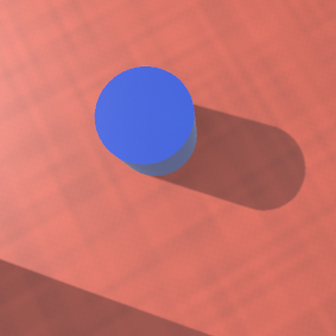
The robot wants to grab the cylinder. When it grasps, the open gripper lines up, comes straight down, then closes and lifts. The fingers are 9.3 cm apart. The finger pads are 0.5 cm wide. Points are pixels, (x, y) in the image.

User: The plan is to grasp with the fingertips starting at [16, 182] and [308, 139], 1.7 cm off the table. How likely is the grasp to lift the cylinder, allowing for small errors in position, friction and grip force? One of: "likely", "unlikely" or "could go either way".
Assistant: could go either way
